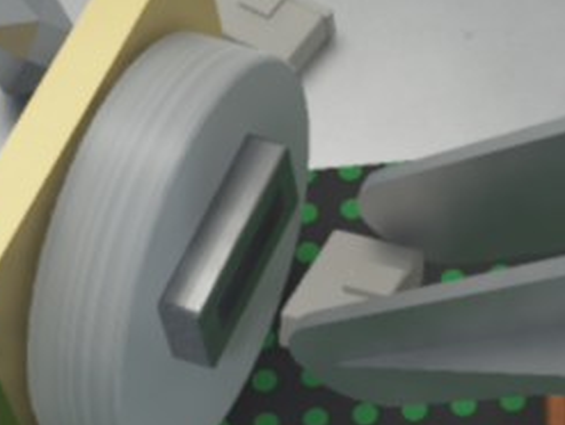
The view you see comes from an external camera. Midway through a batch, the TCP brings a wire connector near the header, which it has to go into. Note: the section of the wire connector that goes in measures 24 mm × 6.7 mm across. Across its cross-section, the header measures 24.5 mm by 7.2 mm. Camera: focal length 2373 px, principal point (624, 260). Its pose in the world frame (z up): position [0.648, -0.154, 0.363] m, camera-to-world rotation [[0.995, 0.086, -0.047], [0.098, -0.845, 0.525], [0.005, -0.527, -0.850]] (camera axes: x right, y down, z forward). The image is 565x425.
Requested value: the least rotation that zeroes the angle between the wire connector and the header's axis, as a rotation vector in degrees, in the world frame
[0, 0, -3]

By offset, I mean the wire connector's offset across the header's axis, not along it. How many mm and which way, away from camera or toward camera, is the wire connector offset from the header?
2 mm away from the camera.

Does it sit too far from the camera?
Yes.

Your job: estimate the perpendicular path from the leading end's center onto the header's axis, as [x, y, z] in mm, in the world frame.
[0.2, 0.7, 2.4]

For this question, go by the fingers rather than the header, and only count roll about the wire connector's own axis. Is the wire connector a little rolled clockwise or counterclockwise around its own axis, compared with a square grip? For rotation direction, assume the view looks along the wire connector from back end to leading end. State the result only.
clockwise

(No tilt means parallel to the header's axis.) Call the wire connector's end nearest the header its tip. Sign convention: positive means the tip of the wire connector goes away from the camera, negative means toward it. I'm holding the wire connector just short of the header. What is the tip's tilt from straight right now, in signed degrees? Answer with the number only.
-2

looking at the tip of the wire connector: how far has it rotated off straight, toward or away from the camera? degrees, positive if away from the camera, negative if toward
-2°

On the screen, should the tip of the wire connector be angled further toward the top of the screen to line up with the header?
Yes

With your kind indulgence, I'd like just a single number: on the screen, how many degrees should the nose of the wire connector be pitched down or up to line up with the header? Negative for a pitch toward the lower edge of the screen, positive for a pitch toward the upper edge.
+3°

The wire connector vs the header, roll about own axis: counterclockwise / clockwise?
clockwise

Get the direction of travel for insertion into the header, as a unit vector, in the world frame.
[-0.97, 0.23, 0.00]
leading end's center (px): (307, 286)
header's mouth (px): (251, 257)
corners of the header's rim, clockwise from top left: (280, 183), (285, 207), (222, 332), (216, 308)
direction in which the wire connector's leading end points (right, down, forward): [-0.96, -0.23, 0.14]
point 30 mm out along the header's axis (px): (429, 311)
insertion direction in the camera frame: [-0.94, -0.28, 0.17]
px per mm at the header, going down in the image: 6.4
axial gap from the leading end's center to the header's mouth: 10 mm
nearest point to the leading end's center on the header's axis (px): (308, 274)
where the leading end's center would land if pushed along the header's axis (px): (251, 269)
